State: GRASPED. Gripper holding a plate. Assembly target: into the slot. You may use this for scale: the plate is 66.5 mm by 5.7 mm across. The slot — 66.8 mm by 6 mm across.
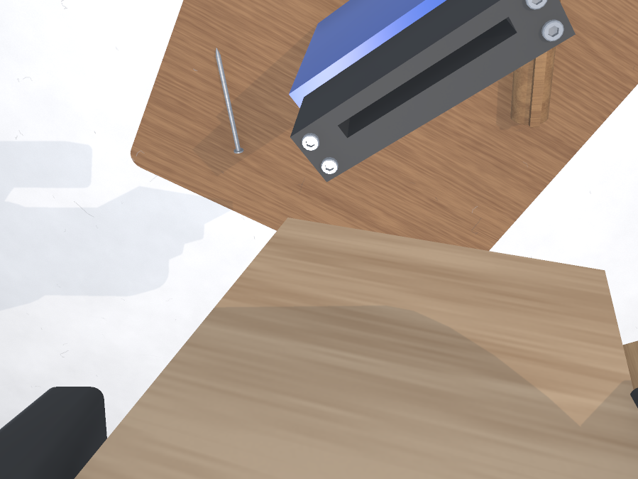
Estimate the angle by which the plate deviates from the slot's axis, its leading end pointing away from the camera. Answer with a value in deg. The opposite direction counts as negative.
8

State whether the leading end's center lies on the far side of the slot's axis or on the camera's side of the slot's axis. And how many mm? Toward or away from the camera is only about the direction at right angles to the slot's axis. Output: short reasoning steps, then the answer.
Leading end at (433, 252), slot at (422, 81)
Gap along the axis ≈ 85.6 mm
Pushed straight in, it lands at (414, 102)
Its miss has a component of 18.8 px away from the camera
Scale that way ≈ 2.76 px/mm
Offset = 18.8 / 2.76 = 6.8 mm
So: 6.8 mm to the far side

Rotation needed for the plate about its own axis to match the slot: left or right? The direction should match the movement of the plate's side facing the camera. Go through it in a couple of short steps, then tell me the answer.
Across its leading end, its midline runs from (288, 228) to (601, 281)
Matched to the slot, that would run from (314, 301) to (590, 189)
So it's rolled about 36° right
So: Left

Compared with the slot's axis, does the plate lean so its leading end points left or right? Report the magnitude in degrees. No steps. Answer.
12 degrees right

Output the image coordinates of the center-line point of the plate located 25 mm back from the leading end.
(413, 327)

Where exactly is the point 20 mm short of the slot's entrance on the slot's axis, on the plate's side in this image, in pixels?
(426, 104)

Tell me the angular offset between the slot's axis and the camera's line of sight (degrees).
20

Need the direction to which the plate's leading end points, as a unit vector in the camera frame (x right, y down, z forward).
[0.29, -0.44, 0.85]

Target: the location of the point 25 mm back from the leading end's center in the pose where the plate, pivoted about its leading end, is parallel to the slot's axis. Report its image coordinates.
(444, 340)
